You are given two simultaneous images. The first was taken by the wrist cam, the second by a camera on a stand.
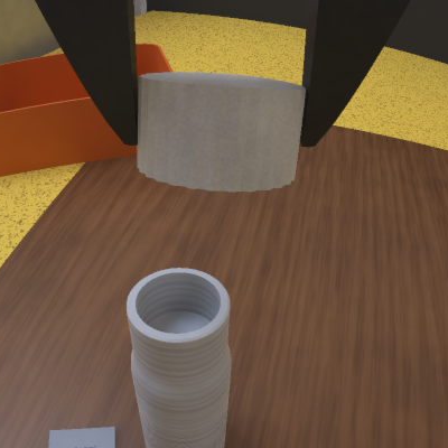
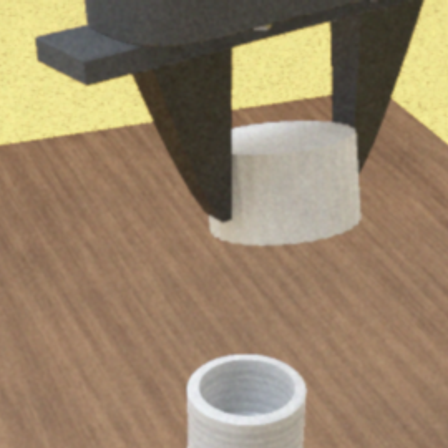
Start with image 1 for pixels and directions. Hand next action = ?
Swing the grasped lid's back end 3° left and 15° closer to the camera, pivoting on its bottom. Shift the grasped lid 10.9 mm left and 0.8 mm farther from the camera. Then guide it straight on.
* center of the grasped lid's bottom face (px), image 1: (216, 167)
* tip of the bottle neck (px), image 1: (178, 301)
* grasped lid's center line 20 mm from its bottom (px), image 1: (222, 88)
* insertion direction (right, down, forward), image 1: [0.00, 0.65, 0.76]
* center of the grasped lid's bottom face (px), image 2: (285, 223)
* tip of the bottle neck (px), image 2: (247, 386)
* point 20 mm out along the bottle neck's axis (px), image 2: (248, 326)
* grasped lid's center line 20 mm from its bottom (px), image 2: (278, 146)
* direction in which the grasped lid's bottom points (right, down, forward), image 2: [0.08, 0.92, 0.39]
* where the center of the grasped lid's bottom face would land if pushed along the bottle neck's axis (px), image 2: (279, 374)
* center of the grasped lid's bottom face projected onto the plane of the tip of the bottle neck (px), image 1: (213, 302)
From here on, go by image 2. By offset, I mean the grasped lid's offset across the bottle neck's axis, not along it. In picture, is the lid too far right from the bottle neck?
Yes
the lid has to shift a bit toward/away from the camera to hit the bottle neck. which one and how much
toward, 6.4 mm
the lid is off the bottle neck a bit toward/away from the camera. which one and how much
away, 6.4 mm
